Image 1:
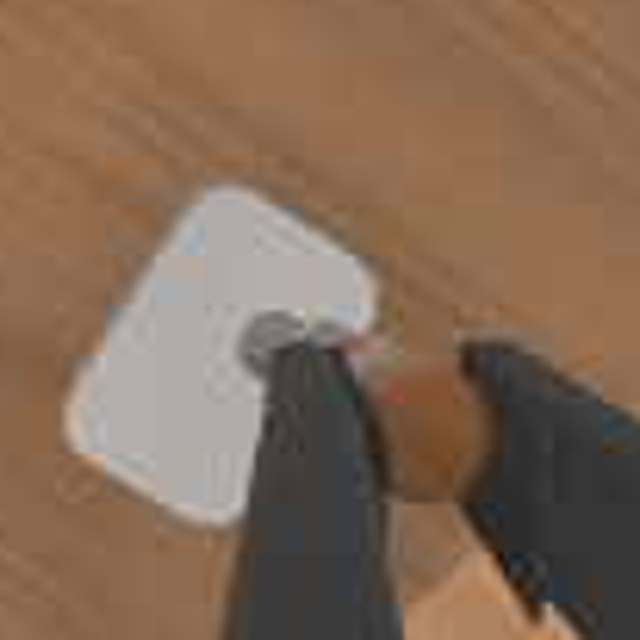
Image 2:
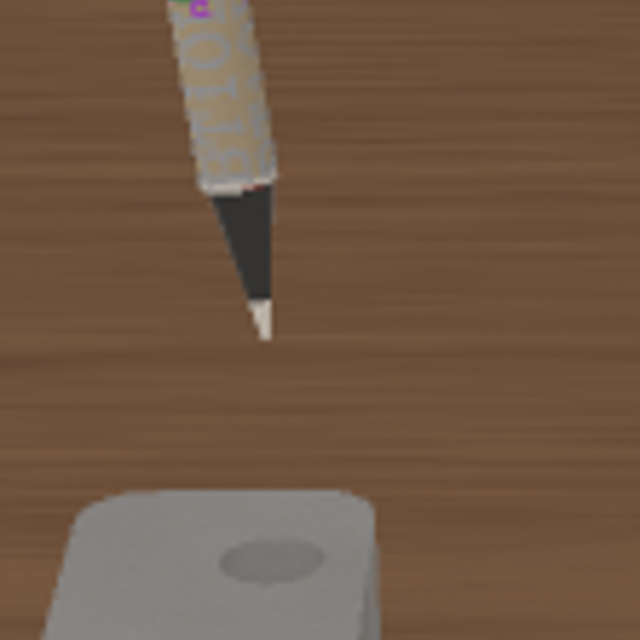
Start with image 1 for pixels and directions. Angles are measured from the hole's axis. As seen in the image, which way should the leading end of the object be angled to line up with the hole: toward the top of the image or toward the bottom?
top
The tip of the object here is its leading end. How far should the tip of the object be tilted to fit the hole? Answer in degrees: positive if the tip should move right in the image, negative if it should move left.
-3°
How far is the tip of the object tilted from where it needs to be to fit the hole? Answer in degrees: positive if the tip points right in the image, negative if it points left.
+3°
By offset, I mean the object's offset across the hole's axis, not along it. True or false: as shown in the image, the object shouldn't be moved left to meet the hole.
False
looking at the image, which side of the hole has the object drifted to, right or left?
right
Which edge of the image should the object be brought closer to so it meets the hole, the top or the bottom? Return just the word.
bottom
